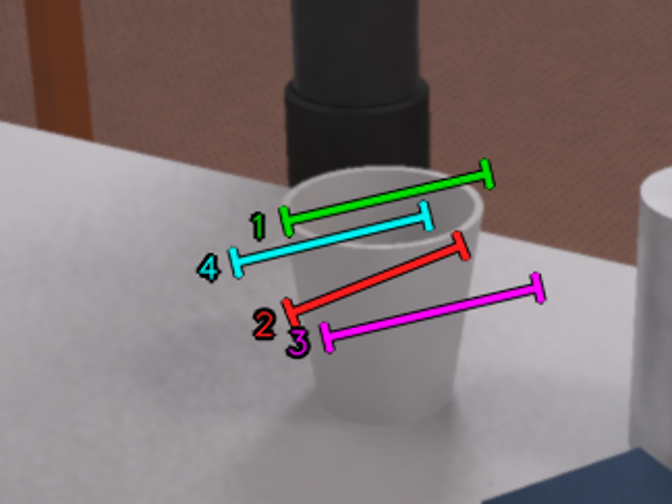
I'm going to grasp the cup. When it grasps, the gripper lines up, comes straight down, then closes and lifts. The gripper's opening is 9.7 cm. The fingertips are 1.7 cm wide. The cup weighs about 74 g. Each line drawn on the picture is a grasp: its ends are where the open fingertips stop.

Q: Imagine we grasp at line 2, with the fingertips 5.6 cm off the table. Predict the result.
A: It's held firmly, and lifts cleanly.
